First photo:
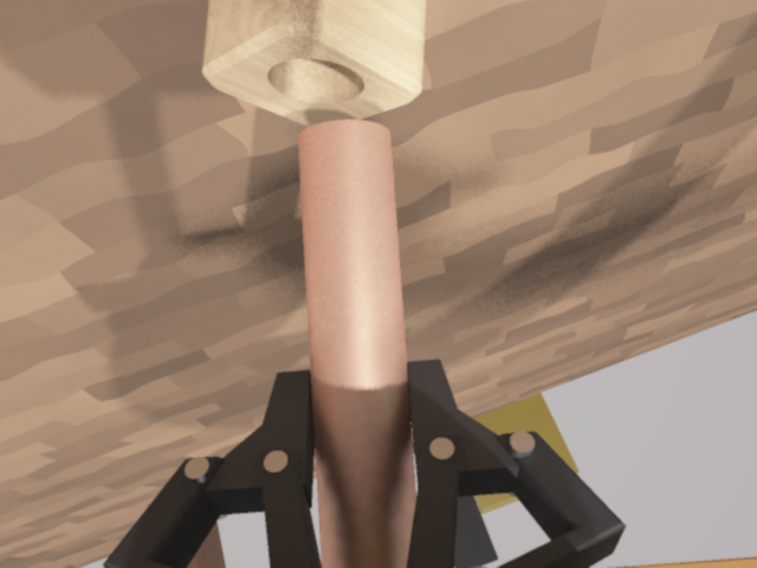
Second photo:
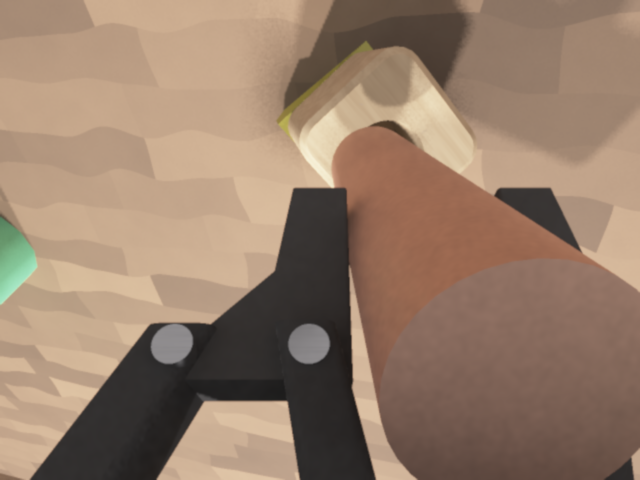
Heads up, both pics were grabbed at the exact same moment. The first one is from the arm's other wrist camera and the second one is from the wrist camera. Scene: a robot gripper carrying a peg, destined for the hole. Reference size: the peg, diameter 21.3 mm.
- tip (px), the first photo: (344, 137)
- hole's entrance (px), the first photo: (316, 82)
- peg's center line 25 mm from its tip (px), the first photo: (351, 244)
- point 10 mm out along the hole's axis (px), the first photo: (313, 123)
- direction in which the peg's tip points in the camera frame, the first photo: [-0.07, -0.99, 0.10]
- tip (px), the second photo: (372, 168)
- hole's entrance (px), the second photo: (386, 160)
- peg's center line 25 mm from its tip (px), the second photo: (386, 188)
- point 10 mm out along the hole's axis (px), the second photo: (396, 166)
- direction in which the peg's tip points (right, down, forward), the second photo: [-0.01, -0.31, 0.95]
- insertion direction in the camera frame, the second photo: [-0.14, -0.32, 0.94]
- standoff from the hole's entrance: 13 mm
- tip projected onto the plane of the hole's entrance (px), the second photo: (361, 159)
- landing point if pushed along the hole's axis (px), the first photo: (347, 84)
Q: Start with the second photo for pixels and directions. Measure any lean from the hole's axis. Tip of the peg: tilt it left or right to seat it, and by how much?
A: Left by 7°
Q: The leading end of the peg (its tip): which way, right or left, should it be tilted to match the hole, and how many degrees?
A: Left, 7°
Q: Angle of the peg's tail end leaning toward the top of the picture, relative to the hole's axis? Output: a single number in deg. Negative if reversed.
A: 1
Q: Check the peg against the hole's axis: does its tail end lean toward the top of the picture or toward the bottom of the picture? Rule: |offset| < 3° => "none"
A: none
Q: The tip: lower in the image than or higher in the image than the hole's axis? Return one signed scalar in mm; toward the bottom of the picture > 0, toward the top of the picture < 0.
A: 0
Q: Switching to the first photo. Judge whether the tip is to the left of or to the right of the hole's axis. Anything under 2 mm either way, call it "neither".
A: right
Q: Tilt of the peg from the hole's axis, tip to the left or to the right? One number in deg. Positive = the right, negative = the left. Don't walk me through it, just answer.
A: -7
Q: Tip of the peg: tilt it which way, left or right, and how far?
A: 7° to the right
